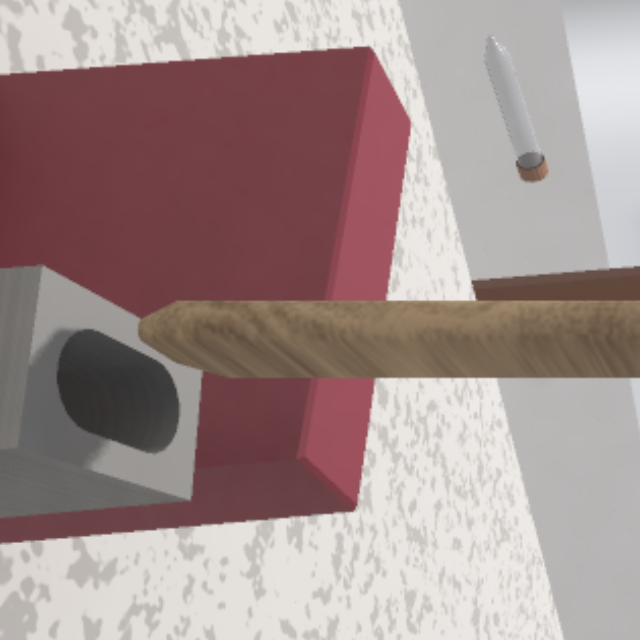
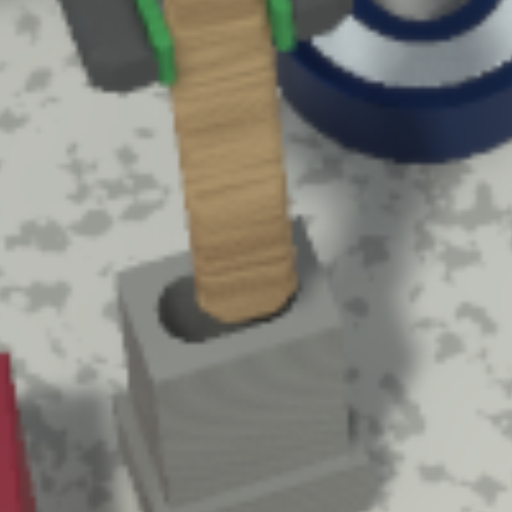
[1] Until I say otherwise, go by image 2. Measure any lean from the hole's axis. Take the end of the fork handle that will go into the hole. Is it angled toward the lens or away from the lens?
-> Toward the lens
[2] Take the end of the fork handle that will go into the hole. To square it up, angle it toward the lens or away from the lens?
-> Away from the lens
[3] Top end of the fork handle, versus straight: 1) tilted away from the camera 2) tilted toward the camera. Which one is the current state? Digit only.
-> 1
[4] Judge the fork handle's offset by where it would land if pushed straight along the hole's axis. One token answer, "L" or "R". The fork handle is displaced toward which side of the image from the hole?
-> R
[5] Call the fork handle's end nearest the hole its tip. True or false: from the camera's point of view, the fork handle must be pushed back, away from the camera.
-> True
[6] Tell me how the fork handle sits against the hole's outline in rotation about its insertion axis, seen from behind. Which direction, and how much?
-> Clockwise, 4 degrees
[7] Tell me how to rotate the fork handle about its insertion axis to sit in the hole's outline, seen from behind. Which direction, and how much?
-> Counterclockwise, 4 degrees
